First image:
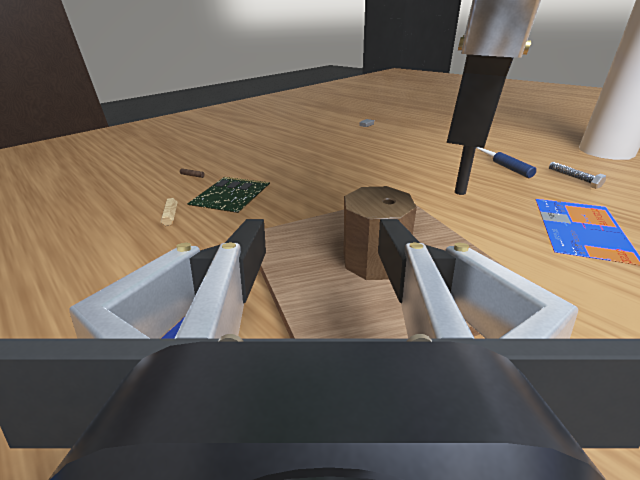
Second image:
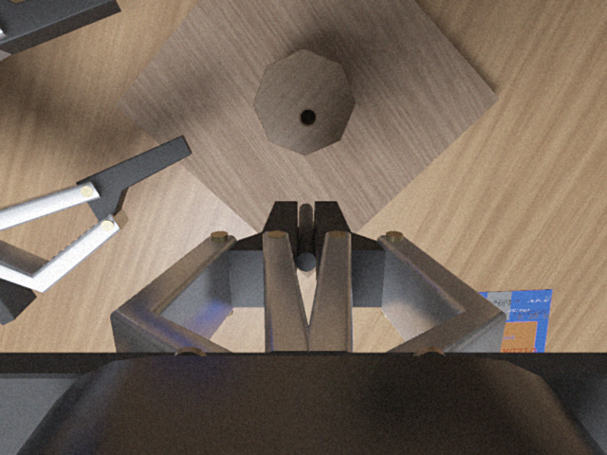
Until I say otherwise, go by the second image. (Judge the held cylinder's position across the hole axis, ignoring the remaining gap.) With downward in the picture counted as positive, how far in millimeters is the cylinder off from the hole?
+38 mm
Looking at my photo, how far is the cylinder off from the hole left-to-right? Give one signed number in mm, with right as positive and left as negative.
-1 mm
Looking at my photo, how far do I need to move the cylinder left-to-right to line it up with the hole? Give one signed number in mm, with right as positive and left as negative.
+1 mm
